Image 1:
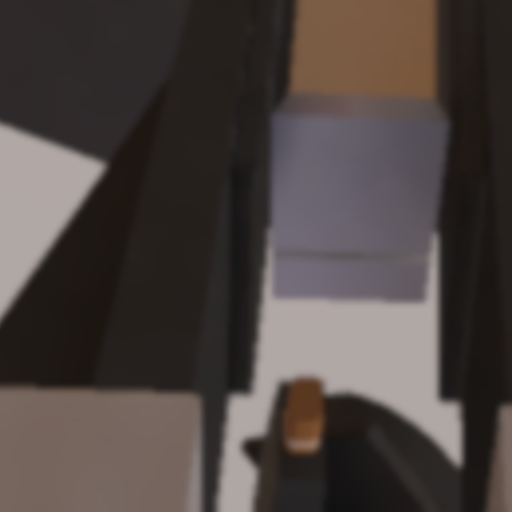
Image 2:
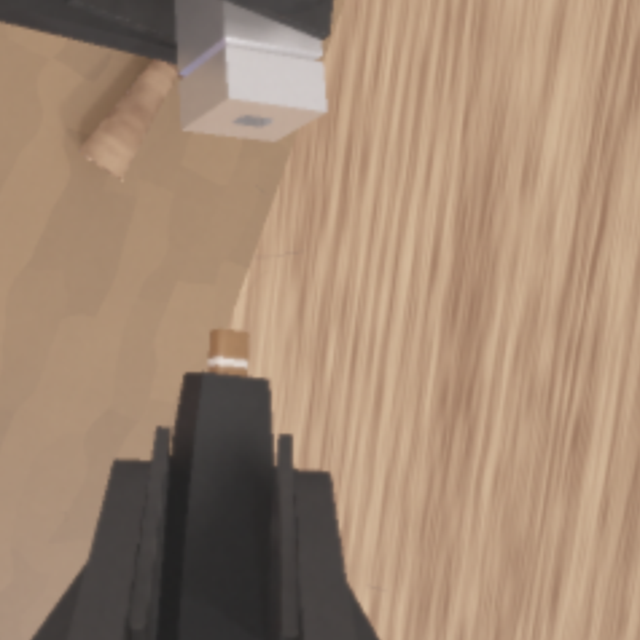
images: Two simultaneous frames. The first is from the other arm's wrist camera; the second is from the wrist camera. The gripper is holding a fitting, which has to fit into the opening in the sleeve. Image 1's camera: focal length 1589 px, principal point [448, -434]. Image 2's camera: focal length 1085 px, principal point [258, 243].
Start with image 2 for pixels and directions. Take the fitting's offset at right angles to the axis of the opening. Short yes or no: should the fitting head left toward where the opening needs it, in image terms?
No
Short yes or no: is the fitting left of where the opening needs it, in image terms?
Yes
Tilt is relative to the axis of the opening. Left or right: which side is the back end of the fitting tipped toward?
Left
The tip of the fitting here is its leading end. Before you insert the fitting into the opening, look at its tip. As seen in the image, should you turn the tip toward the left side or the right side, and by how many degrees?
The left side, 7 degrees
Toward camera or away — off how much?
1.0 mm away from the camera.
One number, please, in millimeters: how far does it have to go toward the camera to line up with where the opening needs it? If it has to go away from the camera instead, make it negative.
+1.0 mm
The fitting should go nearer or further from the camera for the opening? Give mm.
Nearer, 1.0 mm.
